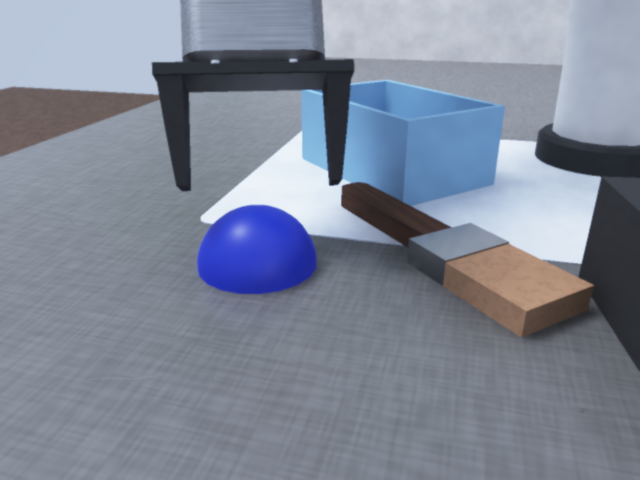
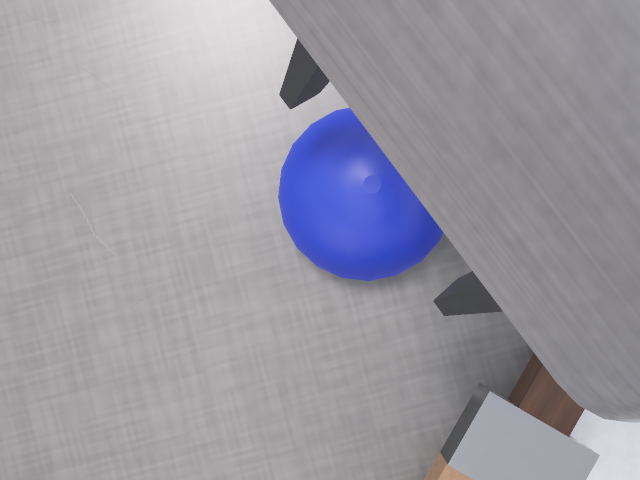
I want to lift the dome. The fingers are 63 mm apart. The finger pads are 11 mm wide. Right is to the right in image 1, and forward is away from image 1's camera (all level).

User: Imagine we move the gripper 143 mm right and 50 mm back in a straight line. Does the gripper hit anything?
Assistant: Yes.
